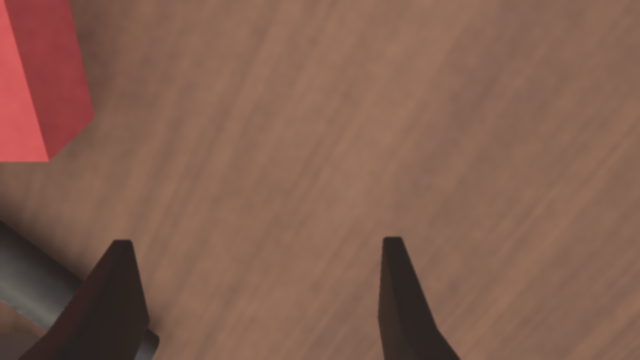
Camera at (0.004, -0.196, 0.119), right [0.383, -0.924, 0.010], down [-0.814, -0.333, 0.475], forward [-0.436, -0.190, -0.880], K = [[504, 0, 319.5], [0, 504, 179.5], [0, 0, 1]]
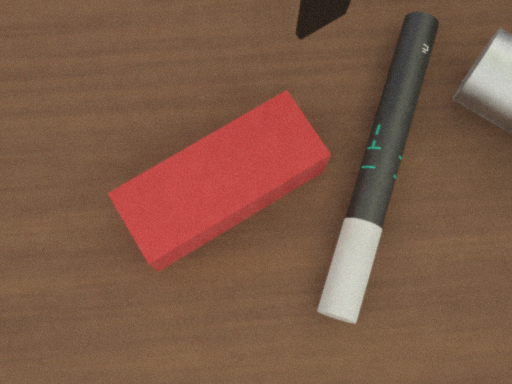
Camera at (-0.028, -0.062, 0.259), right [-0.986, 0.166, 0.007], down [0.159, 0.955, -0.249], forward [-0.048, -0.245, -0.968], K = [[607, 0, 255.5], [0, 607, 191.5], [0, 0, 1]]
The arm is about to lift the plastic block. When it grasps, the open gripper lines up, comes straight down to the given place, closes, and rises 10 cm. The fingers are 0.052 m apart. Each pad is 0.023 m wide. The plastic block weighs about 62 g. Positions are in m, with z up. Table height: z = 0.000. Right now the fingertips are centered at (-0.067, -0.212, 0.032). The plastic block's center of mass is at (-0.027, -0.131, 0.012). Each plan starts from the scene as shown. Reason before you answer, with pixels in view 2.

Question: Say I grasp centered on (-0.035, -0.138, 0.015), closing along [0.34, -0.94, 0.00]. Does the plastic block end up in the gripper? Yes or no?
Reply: Open fingertips: (207, 112) and (267, 215)
Their height above the table: 0.015 m
Way in: clear.
The fingers overlap it by 0.010 m from their tips.
Width at the pads: 0.033 m
Once gripped, the pads press on it head-on.
Weight: about 62 g
Center of mass: (221, 181), 0.009 m horizontally from the middle of where it's gripped
The pads can hold that.
Answer: Yes

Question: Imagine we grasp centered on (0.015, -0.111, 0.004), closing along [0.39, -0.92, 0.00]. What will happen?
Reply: Open fingertips: (101, 198) and (161, 301)
Their height above the table: 0.004 m
Way in: clear.
The fingers overlap it by 0.021 m from their tips.
Width at the pads: 0.032 m
Once gripped, the pads press on it head-on.
Weight: about 62 g
Center of mass: (221, 181), 0.041 m horizontally from the middle of where it's gripped
The pads can hold that.
Answer: It's held firmly, and lifts cleanly.

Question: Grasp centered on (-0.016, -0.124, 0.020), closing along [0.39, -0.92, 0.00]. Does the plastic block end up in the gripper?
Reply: Open fingertips: (164, 146) and (231, 251)
Their height above the table: 0.020 m
Way in: clear.
The fingers overlap it by 0.005 m from their tips.
Width at the pads: 0.032 m
Once gripped, the pads press on it head-on.
Weight: about 62 g
Center of mass: (221, 181), 0.013 m horizontally from the middle of where it's gripped
The pads can hold that.
Answer: Yes

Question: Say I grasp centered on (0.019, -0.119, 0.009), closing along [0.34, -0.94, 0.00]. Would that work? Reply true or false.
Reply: Open fingertips: (89, 178) and (145, 285)
Their height above the table: 0.009 m
Way in: clear.
The fingers overlap it by 0.015 m from their tips.
Width at the pads: 0.032 m
Once gripped, the pads press on it head-on.
Weight: about 62 g
Center of mass: (221, 181), 0.041 m horizontally from the middle of where it's gripped
The pads can hold that.
Answer: true

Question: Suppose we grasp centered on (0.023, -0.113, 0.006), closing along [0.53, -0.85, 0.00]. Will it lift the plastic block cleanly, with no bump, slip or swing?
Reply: Open fingertips: (73, 200) and (150, 292)
Their height above the table: 0.006 m
Way in: clear.
The fingers overlap it by 0.019 m from their tips.
They only catch its edge, so the first finger pushes it aside.
Answer: No.
